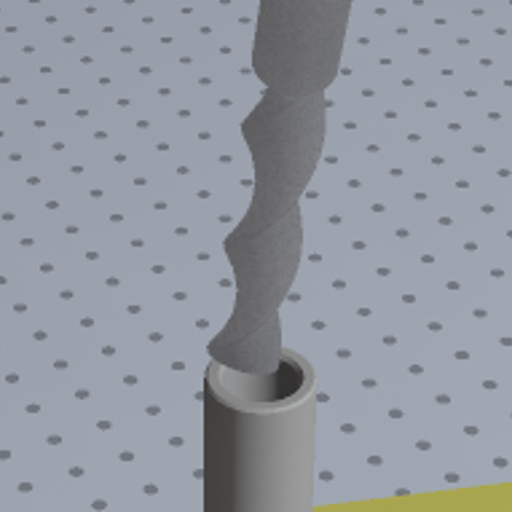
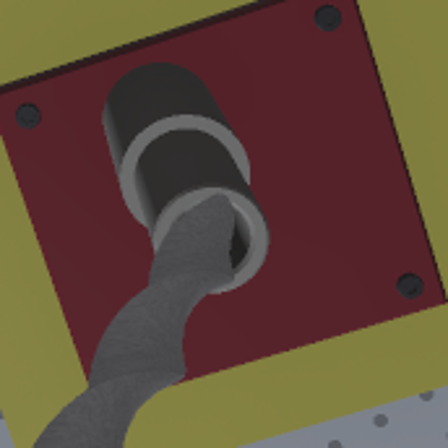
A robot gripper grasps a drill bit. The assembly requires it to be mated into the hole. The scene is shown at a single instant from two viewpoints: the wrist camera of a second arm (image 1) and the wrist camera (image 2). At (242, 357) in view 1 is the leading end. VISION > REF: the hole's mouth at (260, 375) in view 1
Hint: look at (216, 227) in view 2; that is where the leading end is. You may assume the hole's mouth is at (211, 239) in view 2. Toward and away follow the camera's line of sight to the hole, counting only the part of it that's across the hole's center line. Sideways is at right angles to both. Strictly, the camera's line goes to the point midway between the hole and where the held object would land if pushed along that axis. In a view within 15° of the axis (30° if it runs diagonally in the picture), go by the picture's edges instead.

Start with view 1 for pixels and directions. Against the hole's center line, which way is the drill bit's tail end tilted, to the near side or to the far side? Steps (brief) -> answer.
If it were straight, the drill bit would be seen about 52° from end-on
It's seen about 32° from end-on
Its tail end leans 52 - 32 = 20° to the near side, so its leading end points to the far side
So: near side
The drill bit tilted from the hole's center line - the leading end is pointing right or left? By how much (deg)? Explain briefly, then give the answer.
Leading end at (242, 357)
50 mm back along its center line: (283, 129)
If it were straight, that would be at (248, 24)
The difference has a component of 36.4 px right
At about 8.61 px/mm, that's 36.4 / 8.61 = 4.2 mm
Its tail end leans asin(4.2 / 50) = 5° that way, so its leading end points left
So: 5° left
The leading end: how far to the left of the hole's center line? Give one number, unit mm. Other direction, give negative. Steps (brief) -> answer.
Leading end at (242, 357), hole at (260, 375)
Gap along the axis ≈ 2.6 mm
Pushed straight in, it lands at (242, 373)
Its miss has a component of 18.5 px left
Scale that way ≈ 7.71 px/mm
Offset = 18.5 / 7.71 = 2.4 mm
So: 2.4
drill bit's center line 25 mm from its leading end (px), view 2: (166, 315)
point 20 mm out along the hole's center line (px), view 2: (235, 293)
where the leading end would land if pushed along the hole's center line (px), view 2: (213, 221)
